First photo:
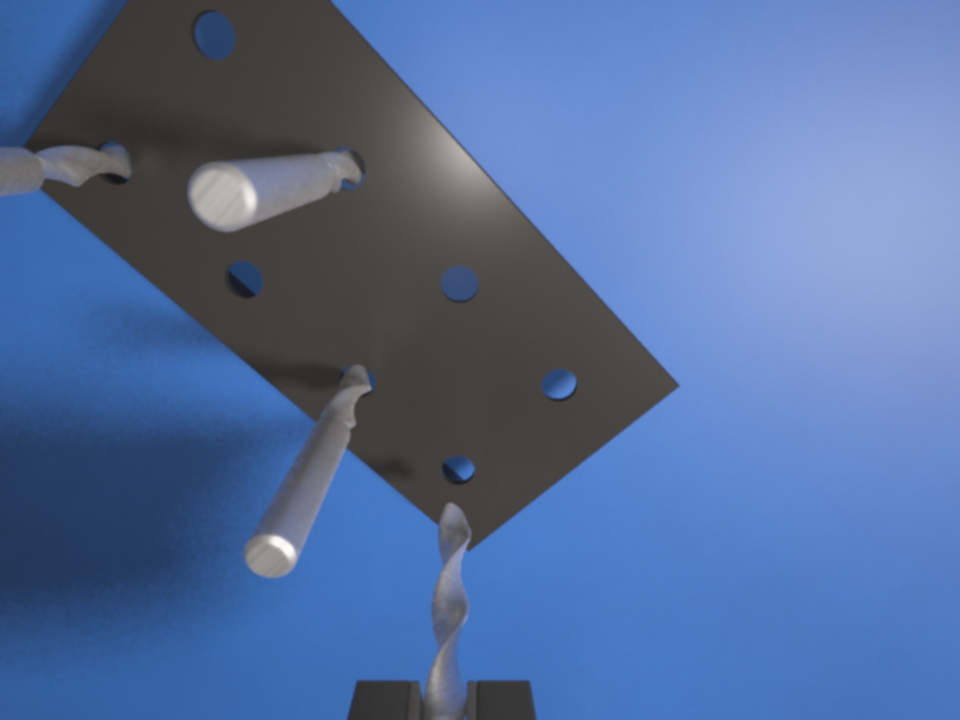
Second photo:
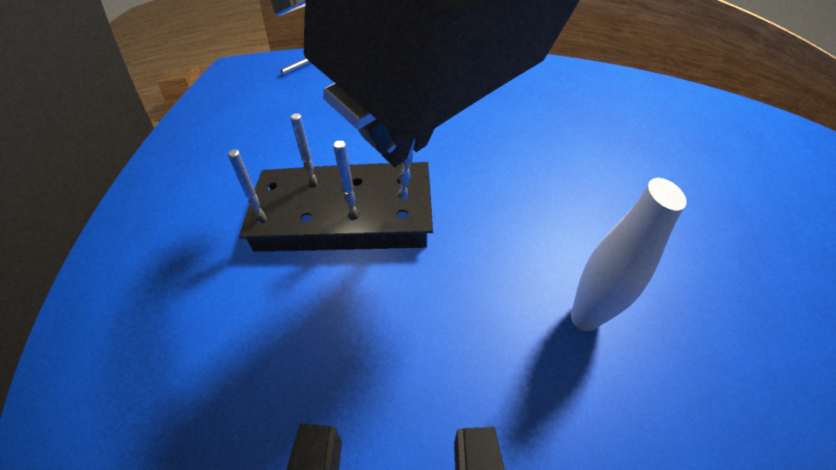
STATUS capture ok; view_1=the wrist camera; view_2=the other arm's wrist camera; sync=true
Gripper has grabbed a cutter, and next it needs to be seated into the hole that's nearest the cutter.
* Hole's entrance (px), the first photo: (457, 470)
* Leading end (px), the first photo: (455, 513)
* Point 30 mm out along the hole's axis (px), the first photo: (452, 557)
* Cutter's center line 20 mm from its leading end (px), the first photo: (451, 595)
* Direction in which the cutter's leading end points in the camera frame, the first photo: [0.00, -0.50, 0.86]
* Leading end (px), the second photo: (401, 196)
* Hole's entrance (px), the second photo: (402, 214)
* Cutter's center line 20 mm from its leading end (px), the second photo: (404, 174)
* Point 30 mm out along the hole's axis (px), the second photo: (400, 179)
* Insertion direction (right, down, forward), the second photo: [0.01, 0.63, 0.78]
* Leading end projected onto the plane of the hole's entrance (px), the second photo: (402, 214)
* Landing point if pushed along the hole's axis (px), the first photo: (458, 472)
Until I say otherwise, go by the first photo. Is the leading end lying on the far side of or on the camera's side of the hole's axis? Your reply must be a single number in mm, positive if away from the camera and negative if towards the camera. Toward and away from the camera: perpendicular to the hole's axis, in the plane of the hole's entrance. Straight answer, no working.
+0.4
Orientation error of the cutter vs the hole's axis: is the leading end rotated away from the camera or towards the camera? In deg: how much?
9° towards
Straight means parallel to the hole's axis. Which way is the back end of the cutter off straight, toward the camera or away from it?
Away from the camera, by 9°.
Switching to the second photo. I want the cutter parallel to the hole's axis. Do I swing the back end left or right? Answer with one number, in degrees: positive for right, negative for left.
-6
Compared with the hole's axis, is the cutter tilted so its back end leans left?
No
